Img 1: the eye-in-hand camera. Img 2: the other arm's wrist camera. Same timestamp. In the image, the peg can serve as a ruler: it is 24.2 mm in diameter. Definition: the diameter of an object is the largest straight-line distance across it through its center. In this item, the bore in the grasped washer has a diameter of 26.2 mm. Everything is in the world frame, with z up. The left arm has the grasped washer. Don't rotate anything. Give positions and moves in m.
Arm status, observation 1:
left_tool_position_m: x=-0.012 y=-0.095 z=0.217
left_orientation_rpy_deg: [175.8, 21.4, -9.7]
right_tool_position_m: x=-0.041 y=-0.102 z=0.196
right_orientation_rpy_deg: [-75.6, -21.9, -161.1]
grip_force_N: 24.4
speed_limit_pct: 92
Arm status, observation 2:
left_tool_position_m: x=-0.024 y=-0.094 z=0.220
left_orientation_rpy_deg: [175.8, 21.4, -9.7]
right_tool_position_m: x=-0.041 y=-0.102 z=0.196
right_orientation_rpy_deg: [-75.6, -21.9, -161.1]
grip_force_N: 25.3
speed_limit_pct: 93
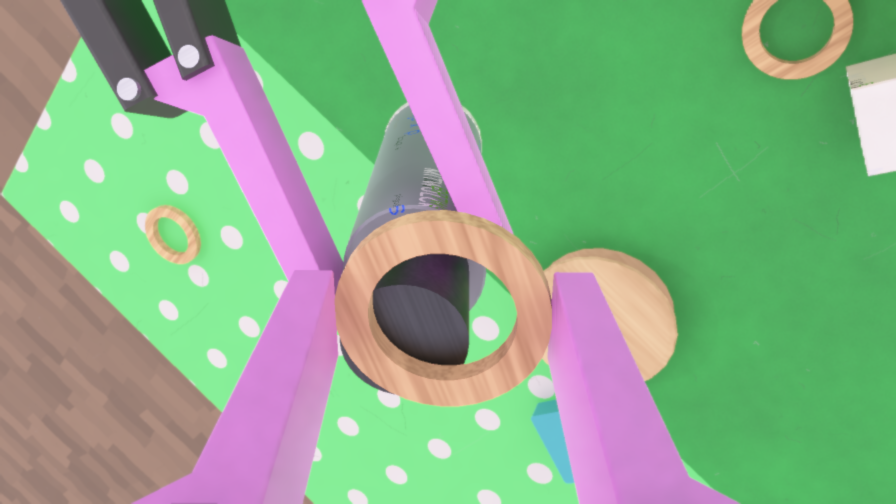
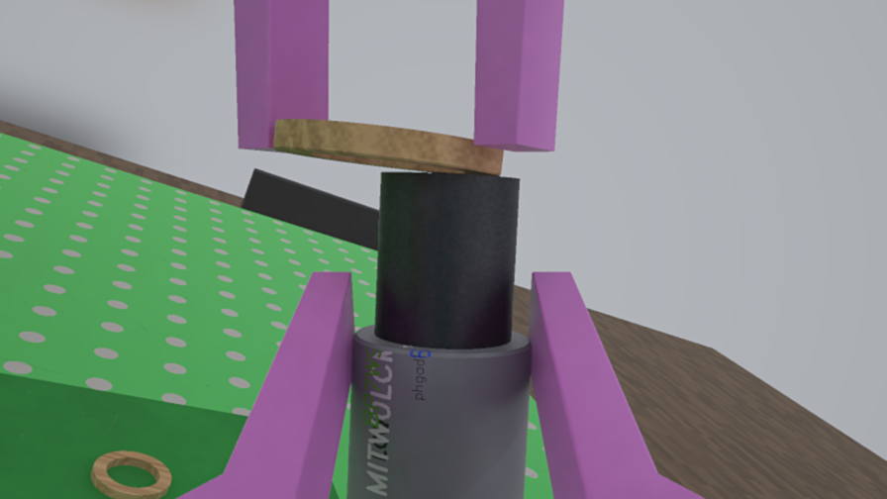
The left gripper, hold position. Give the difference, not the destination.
x=0.000 y=0.000 z=0.000
